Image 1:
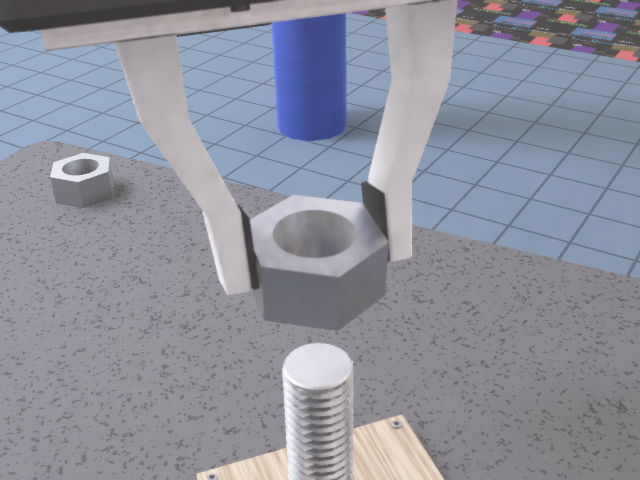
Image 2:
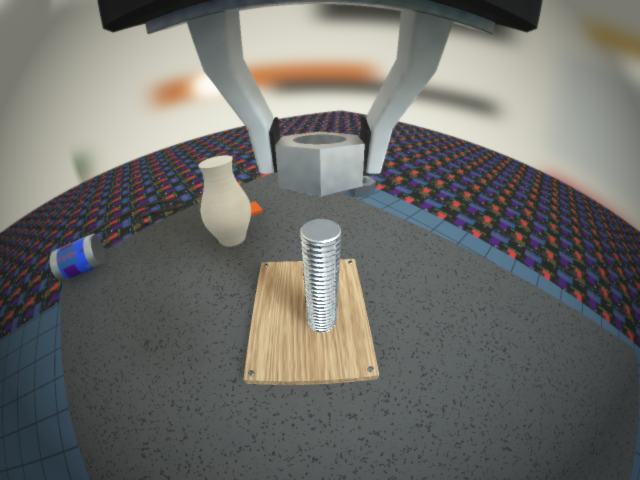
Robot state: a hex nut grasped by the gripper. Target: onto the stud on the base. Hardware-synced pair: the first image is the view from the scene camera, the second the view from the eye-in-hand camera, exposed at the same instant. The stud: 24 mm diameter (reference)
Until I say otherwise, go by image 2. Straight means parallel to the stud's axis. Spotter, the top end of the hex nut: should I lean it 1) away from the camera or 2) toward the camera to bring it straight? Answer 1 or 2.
2

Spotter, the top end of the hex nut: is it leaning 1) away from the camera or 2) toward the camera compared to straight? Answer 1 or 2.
1

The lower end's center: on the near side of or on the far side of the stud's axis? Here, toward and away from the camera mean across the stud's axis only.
Near side

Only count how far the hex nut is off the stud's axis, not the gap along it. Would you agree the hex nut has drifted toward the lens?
Yes
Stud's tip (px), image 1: (317, 364)
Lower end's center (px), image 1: (314, 286)
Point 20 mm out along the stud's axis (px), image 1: (316, 316)
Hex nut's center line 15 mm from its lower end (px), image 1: (314, 247)
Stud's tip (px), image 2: (320, 229)
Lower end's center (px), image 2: (320, 179)
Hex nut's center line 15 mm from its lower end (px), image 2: (319, 149)
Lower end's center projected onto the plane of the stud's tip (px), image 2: (320, 230)
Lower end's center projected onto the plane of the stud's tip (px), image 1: (316, 362)

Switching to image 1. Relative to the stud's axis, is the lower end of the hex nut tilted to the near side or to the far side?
Far side
